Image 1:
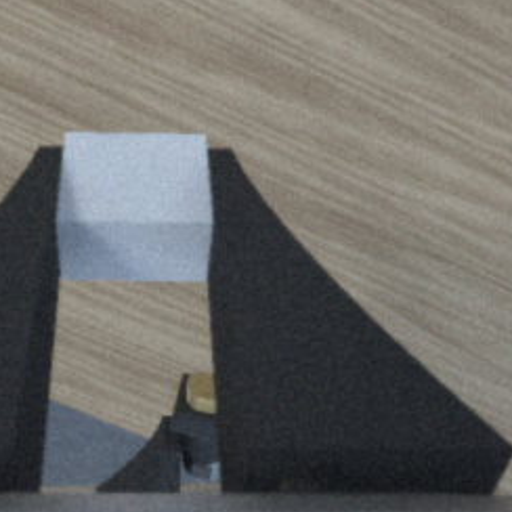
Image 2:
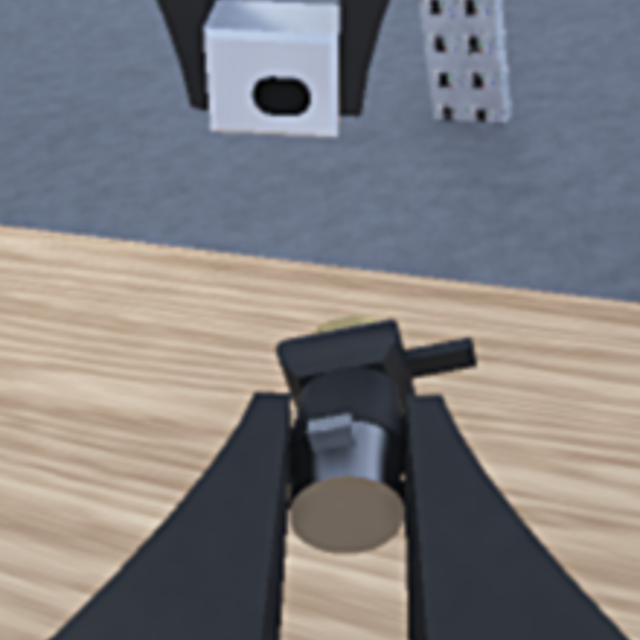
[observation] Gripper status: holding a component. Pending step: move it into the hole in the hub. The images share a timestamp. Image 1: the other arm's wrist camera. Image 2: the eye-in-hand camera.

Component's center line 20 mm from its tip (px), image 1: [207, 425]
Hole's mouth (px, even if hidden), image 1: [144, 231]
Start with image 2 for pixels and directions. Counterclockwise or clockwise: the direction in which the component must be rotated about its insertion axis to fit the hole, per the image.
clockwise
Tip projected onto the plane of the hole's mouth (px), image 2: [370, 133]
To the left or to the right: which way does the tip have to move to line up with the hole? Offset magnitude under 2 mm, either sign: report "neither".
Left
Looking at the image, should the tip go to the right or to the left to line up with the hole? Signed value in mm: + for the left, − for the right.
19
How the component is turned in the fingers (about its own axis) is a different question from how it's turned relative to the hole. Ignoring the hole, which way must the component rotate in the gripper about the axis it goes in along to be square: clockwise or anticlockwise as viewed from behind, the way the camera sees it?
clockwise
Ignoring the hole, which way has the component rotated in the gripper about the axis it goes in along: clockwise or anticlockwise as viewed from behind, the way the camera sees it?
anticlockwise
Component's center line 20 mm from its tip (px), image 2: [348, 420]
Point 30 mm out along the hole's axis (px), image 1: [141, 321]
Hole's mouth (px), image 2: [281, 96]
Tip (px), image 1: [208, 386]
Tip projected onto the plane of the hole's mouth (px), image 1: [234, 204]
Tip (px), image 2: [350, 337]
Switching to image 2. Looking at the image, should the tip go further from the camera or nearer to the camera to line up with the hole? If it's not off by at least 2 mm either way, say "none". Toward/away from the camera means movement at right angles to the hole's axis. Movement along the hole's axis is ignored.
Nearer
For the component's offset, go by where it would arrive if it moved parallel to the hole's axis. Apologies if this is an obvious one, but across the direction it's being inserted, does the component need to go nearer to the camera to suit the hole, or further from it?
nearer
